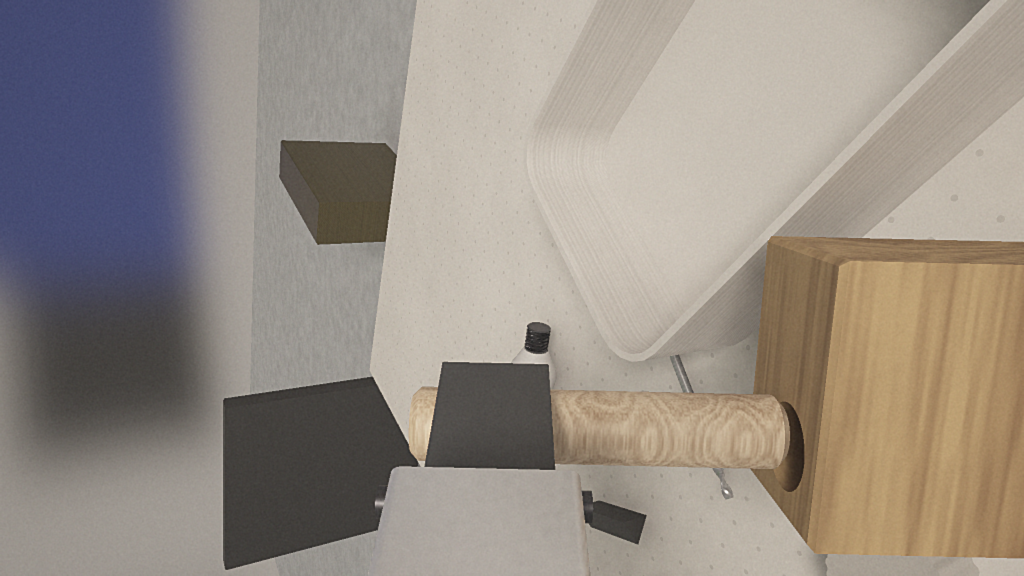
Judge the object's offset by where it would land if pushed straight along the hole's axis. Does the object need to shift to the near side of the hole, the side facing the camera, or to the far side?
near
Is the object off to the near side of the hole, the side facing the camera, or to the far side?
far
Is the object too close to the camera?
No.
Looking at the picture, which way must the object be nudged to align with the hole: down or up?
Down
